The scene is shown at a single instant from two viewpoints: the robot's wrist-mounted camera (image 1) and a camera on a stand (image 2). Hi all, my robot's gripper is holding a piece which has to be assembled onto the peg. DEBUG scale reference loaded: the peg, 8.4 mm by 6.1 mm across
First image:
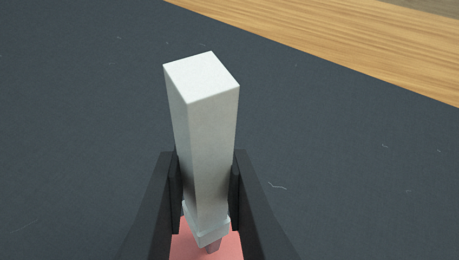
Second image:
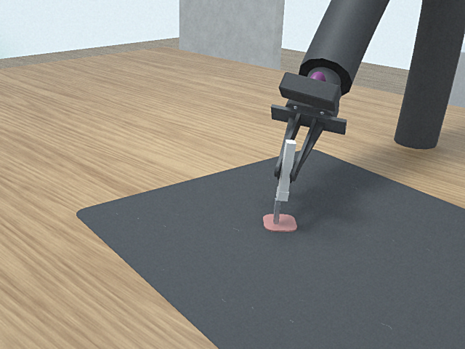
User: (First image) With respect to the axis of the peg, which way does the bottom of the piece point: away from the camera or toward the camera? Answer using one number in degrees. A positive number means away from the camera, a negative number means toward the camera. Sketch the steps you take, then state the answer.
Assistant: If it were straight, the piece would be seen about 22° from end-on
It's seen about 22° from end-on
Its top leans 22 - 22 = 0°
Answer: 0
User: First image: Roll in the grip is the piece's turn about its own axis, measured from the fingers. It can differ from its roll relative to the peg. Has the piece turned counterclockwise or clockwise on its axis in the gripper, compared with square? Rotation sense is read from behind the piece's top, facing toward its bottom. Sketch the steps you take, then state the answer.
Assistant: Across its bottom, its midline runs from (191, 231) to (220, 216)
Square in the fingers, that would run from (189, 225) to (222, 223)
So it's rolled about 24° counterclockwise
Answer: Counterclockwise
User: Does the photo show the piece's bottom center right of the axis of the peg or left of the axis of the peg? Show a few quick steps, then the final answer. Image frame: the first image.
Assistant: Bottom at (206, 224), peg at (215, 216)
Gap along the axis ≈ 0.7 mm
Pushed straight on, it lands at (206, 224)
Its miss has a component of 8.1 px left
Scale that way ≈ 2.6 px/mm
Offset = 8.1 / 2.6 = 3.1 mm
Answer: Left
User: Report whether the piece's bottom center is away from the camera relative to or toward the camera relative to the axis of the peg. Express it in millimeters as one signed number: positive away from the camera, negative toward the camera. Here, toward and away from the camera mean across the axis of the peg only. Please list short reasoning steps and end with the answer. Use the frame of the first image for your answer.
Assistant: The first image: bottom at (206, 224), peg at (215, 216)
The second image: bottom at (281, 198), peg at (277, 199)
Let g be the gap along the axis, d the offset away from the first image's camera, and s the offset to the right in the first image
s ≈ -3.1 mm
In the first image it looks -3.5 mm out along the axis: 0.41 g + 0.91 d + 0.03 s = -3.5
In the second image it looks 1.6 mm out along the axis: 0.9 g - 0.38 d + 0.19 s = 1.6
Solving: g = 0.7 mm, d = -4.1 mm
Answer: -4.1
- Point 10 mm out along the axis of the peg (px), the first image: (218, 204)
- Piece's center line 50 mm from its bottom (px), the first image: (203, 144)
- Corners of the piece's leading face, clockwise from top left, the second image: (275, 195), (286, 195), (287, 201), (277, 200)
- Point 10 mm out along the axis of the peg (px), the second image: (278, 191)
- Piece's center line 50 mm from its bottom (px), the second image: (288, 159)
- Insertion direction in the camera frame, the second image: [-0.04, 0.92, 0.39]
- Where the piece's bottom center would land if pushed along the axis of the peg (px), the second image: (281, 198)
